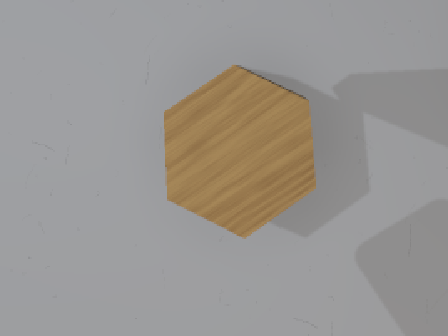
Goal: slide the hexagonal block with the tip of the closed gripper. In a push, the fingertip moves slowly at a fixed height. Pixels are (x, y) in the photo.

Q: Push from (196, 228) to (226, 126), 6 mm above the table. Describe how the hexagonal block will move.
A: It slides, and turns clockwise by about 35° (seen from above).
